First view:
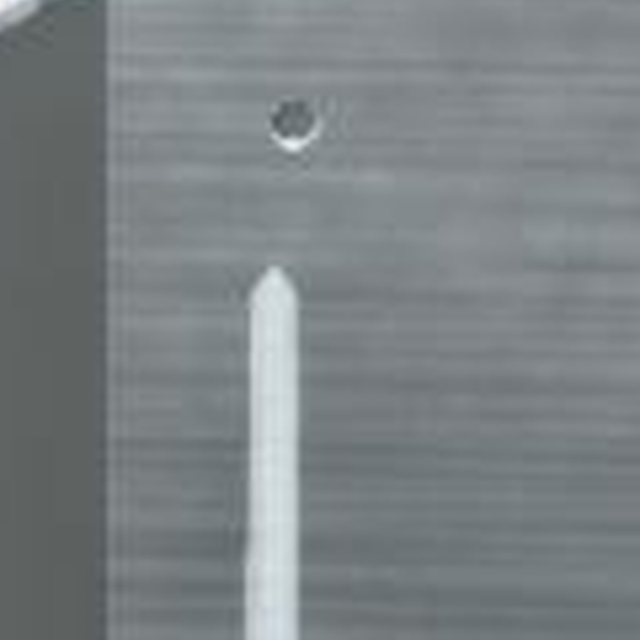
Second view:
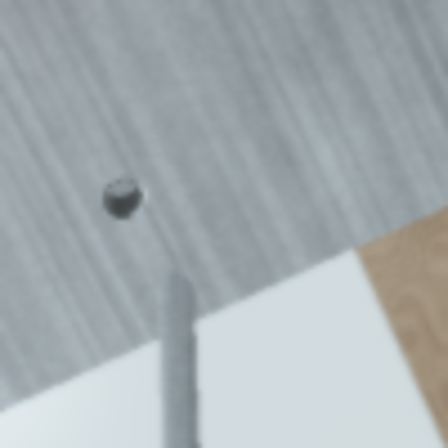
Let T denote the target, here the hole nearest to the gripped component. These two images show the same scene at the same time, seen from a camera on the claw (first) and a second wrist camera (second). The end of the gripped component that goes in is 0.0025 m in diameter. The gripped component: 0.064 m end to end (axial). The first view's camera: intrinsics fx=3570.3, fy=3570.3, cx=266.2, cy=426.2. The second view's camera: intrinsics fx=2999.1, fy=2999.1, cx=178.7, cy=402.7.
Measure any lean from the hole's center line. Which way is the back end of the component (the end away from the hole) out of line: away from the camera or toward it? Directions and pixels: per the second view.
Away from the camera
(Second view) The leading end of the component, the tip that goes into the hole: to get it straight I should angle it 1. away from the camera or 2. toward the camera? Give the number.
1
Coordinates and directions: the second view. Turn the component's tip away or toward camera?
away
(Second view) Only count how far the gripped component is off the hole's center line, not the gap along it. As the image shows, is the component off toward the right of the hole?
Yes
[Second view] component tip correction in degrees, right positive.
-5
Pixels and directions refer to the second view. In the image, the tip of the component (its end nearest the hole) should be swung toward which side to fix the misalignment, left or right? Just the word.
left
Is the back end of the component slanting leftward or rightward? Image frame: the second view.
It slants leftward.
